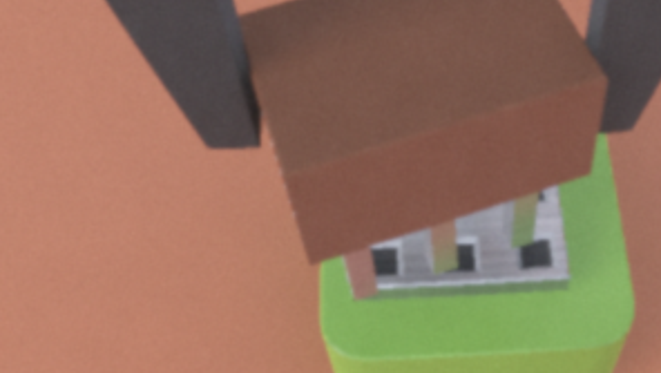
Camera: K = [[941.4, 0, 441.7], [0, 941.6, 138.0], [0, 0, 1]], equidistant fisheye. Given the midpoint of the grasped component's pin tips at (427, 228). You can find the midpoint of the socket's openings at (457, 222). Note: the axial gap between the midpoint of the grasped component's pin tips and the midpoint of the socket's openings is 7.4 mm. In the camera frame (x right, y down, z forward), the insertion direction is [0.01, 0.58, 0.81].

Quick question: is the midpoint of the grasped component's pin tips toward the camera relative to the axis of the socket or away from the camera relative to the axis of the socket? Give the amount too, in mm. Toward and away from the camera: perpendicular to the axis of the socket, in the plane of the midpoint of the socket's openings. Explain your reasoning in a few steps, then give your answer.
Bottom at (427, 228), socket at (457, 222)
Gap along the axis ≈ 7.4 mm
Pushed straight in, it lands at (428, 251)
Its miss has a component of 29.1 px toward the camera
Scale that way ≈ 5.54 px/mm
Offset = 29.1 / 5.54 = 5.3 mm
=> toward, 5.3 mm

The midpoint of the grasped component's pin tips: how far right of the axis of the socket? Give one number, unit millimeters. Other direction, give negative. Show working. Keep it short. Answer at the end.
Bottom at (427, 228), socket at (457, 222)
Gap along the axis ≈ 7.4 mm
Pushed straight in, it lands at (428, 251)
Its miss has a component of 28.9 px left
Scale that way ≈ 6.38 px/mm
Offset = 28.9 / 6.38 = 4.5 mm
=> -4.5

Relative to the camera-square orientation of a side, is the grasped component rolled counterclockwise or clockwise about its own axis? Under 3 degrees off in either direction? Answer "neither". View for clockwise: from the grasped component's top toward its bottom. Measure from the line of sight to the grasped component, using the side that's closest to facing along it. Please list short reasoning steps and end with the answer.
Across its bottom, its midline runs from (339, 256) to (513, 199)
Square to the camera, that would run from (335, 235) to (519, 220)
So it's rolled about 15° counterclockwise
=> counterclockwise

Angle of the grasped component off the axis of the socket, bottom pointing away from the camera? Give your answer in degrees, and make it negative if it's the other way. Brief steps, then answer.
If it were straight, the grasped component would be seen about 30° from end-on
It's seen about 31° from end-on
Its top leans 31 - 30 = 1° away from the camera, so its bottom points toward the camera
=> -1

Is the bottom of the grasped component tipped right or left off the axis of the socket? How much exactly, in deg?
right, 1 degree

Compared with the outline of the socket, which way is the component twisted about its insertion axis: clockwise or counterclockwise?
It's twisted counterclockwise.

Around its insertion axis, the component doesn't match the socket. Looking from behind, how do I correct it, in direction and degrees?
Clockwise by 17°

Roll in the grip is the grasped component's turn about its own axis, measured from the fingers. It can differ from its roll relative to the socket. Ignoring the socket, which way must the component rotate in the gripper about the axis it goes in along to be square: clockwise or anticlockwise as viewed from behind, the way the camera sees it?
clockwise

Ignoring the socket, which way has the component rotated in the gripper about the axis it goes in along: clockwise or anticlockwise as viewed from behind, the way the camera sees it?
anticlockwise

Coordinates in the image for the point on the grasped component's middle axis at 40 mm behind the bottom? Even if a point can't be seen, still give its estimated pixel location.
(413, 48)

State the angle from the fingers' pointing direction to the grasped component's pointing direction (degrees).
2 degrees

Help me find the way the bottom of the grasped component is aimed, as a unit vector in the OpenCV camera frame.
[0.03, 0.59, 0.81]
